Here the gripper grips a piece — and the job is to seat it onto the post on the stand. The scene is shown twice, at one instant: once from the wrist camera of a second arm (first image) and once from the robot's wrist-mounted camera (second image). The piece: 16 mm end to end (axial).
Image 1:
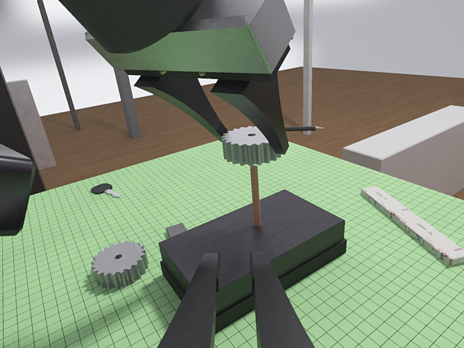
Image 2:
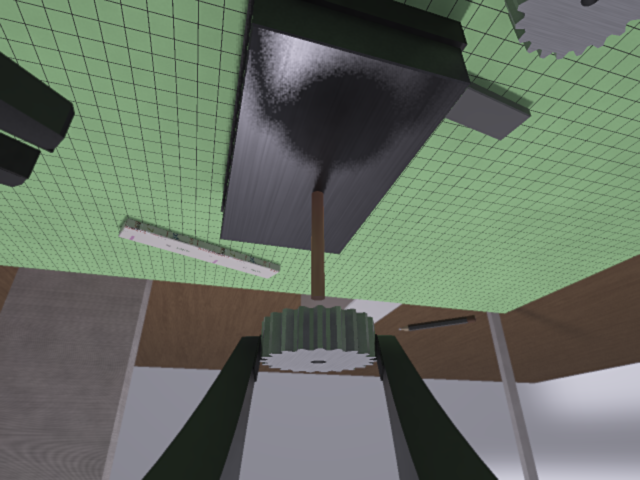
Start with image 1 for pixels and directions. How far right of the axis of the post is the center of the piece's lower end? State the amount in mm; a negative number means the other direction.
0.0
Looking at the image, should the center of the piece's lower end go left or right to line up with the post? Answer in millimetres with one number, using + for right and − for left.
0.0
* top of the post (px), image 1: (253, 166)
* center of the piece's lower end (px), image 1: (252, 153)
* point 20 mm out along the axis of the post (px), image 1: (252, 143)
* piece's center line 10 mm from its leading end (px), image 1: (252, 142)
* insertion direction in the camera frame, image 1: [0.08, 0.90, 0.42]
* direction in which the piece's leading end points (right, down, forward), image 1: [0.08, 0.90, 0.42]
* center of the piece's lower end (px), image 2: (318, 323)
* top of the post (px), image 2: (318, 298)
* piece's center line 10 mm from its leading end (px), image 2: (318, 347)
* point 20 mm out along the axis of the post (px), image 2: (318, 344)
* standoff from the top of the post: 11.3 mm
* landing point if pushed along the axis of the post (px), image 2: (318, 298)
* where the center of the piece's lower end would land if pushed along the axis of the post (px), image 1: (253, 166)
